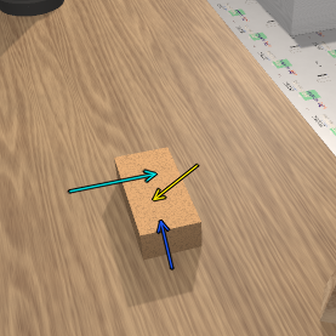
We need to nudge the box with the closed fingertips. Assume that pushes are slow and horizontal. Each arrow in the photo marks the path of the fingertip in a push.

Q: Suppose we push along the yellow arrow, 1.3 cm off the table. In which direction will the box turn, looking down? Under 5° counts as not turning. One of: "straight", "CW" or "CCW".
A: CCW
